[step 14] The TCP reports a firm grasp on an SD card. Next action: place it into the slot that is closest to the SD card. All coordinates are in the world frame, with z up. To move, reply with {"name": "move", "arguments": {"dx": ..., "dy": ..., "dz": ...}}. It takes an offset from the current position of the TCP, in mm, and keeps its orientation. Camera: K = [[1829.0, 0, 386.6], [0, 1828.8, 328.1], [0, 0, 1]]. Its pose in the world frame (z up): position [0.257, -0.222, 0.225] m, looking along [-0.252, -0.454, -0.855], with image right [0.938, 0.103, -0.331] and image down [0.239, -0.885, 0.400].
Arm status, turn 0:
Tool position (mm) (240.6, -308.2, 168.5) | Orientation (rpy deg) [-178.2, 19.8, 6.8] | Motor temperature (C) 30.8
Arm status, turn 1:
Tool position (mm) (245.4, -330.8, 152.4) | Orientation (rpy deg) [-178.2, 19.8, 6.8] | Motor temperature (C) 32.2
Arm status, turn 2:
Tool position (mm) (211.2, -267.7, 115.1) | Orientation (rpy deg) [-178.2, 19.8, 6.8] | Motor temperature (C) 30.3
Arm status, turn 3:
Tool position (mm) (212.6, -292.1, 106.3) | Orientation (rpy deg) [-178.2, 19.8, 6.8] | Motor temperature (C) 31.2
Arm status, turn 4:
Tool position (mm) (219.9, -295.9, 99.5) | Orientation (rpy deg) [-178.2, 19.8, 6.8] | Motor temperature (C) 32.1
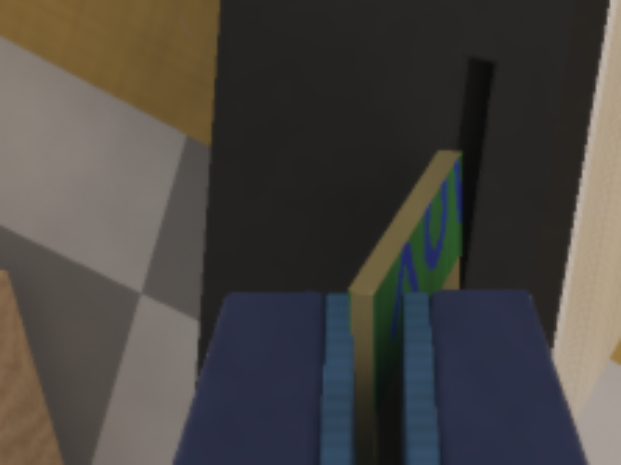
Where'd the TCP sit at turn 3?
(212.6, -292.1, 106.3)
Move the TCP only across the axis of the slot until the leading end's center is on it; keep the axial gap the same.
{"name": "move", "arguments": {"dx": -2.1, "dy": 5.2, "dz": 0.0}}
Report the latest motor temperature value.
32.1 C
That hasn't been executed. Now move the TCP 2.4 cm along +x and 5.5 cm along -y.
{"name": "move", "arguments": {"dx": 24.0, "dy": -55.0, "dz": 0.0}}
